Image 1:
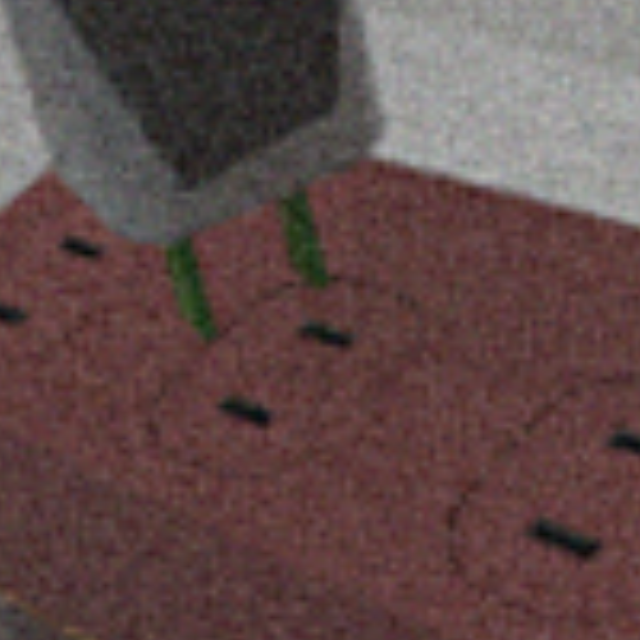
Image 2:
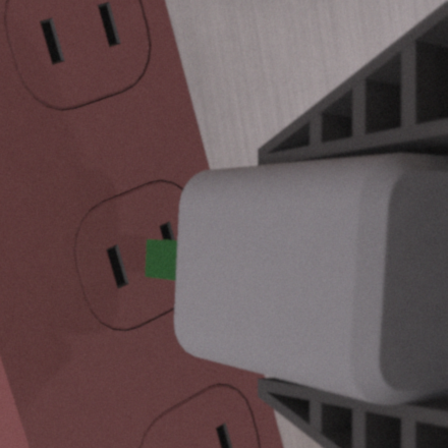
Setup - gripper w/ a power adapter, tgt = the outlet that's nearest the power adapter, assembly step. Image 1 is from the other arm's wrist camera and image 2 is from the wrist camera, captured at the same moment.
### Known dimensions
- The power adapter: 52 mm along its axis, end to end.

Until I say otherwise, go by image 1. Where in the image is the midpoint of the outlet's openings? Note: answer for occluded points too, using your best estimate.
[286, 372]
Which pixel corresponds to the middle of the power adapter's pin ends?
[256, 304]
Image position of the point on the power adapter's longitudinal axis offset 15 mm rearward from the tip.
[223, 177]
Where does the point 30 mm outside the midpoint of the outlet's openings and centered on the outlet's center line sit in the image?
[195, 139]
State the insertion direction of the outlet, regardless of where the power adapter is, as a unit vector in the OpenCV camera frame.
[0.28, 0.77, 0.57]
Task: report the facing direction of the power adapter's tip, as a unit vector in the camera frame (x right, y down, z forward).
[0.20, 0.85, 0.50]
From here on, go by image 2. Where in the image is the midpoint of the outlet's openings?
[144, 254]
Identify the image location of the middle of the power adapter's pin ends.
[180, 258]
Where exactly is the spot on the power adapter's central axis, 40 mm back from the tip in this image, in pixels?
[379, 274]
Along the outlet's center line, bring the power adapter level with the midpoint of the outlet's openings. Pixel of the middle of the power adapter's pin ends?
[145, 258]
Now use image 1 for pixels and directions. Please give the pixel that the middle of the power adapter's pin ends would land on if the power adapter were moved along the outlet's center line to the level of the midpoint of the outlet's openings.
[282, 369]
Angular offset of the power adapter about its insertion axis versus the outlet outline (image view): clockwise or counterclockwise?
clockwise
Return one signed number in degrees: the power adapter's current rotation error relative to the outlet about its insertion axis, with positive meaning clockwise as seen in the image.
20.4
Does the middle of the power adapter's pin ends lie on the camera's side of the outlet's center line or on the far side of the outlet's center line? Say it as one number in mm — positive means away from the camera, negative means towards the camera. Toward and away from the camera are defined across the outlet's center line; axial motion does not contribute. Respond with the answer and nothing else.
1
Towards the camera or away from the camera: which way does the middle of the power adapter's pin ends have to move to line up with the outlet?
Towards
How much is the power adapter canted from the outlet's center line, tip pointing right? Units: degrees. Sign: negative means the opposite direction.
-6.0
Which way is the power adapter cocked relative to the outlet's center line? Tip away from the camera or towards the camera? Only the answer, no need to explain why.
Towards
